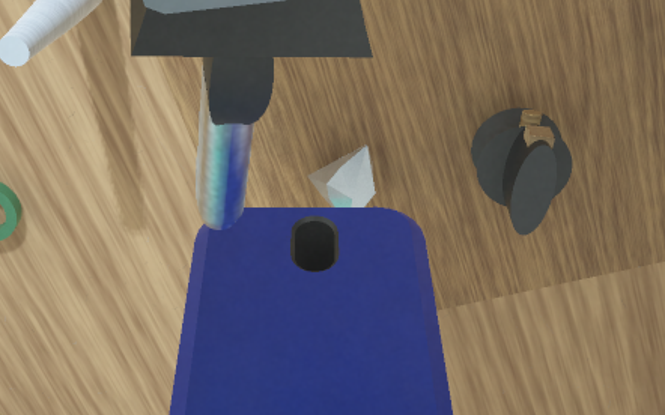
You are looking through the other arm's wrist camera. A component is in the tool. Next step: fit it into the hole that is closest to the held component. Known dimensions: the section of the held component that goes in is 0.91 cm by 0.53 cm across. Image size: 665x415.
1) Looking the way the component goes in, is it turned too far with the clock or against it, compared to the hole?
Against it
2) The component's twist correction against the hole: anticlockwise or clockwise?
The twist correction is clockwise.
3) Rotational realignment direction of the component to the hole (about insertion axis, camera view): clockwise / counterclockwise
clockwise
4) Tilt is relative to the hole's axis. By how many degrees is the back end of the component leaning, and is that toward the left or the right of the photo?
8°, toward the right.
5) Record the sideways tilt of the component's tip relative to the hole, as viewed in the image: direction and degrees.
Left, 8°
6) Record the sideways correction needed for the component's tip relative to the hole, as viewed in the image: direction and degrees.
Right, 8°
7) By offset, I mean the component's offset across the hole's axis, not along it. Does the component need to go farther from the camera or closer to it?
Farther from the camera, by 8.1 mm.
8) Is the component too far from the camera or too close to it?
Too close to the camera, by 8.1 mm.
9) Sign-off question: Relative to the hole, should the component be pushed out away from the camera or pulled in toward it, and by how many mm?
Out away from the camera, 8.1 mm
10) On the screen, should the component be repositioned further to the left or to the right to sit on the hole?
It should be repositioned further to the right.
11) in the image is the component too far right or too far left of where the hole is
too far left
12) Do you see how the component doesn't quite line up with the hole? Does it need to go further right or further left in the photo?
It needs to go further right.
